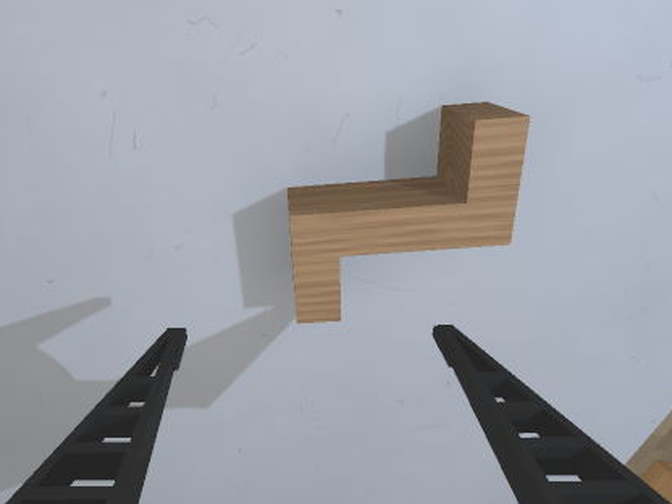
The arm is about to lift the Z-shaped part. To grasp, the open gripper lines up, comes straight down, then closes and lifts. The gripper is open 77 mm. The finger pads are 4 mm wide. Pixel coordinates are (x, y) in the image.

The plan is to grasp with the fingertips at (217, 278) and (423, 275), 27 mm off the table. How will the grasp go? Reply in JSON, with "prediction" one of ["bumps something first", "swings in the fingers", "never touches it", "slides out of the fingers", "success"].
{"prediction": "success"}
